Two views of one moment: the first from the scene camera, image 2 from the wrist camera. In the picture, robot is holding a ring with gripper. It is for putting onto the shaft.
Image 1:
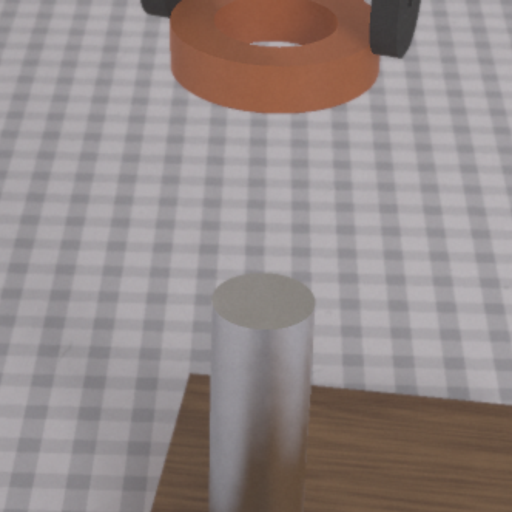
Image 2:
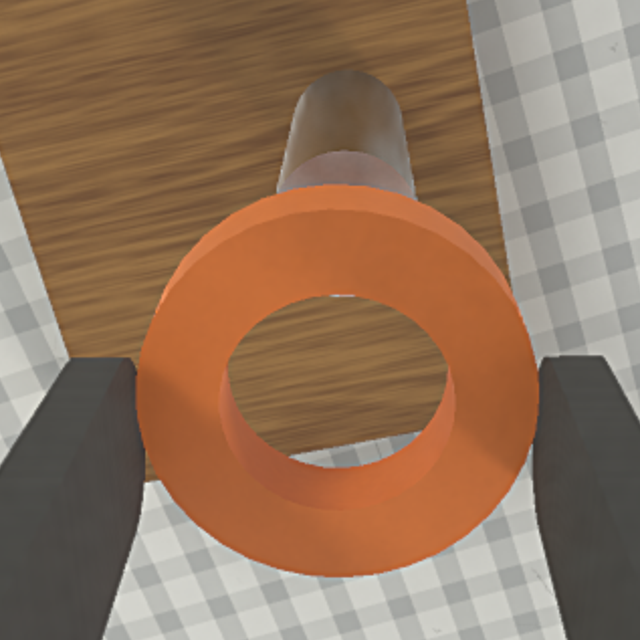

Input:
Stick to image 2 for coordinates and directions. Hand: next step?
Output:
It's lined up and straight, so push it straight on.
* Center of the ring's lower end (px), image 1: [274, 67]
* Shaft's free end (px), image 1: [263, 300]
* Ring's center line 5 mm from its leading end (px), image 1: [275, 37]
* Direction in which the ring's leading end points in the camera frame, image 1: [-0.02, 0.81, 0.58]
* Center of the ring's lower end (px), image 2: [337, 370]
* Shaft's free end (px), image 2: [345, 225]
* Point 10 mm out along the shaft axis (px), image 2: [344, 251]
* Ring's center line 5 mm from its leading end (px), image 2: [337, 393]
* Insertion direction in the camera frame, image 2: [0.02, -0.45, 0.89]
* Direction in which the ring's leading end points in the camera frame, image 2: [0.01, -0.45, 0.90]
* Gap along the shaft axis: 42.6 mm
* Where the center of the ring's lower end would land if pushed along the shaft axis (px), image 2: [342, 229]
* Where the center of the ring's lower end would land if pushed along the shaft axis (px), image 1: [266, 299]
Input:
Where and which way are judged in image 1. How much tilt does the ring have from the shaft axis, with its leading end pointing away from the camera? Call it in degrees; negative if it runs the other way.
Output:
0
